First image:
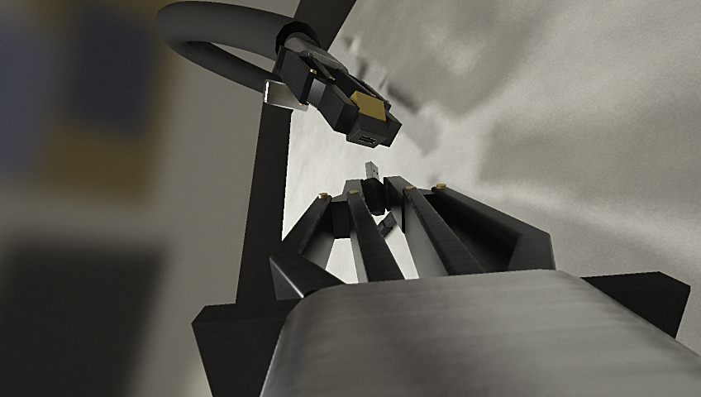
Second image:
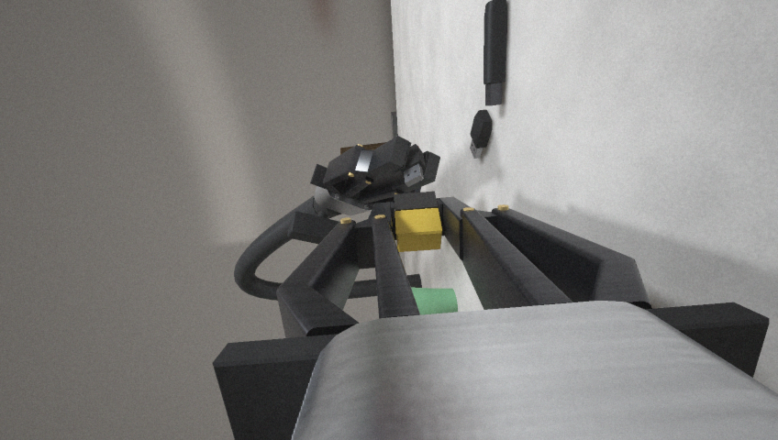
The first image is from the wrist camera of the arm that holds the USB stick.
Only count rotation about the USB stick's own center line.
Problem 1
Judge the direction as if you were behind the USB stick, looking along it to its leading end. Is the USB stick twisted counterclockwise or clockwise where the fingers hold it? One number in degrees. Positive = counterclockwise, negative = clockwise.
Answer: 26
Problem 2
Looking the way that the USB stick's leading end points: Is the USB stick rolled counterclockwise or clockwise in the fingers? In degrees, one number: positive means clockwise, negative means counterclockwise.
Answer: -26
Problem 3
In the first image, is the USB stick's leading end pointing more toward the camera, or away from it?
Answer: Away
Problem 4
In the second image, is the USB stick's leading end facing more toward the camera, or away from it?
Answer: Toward
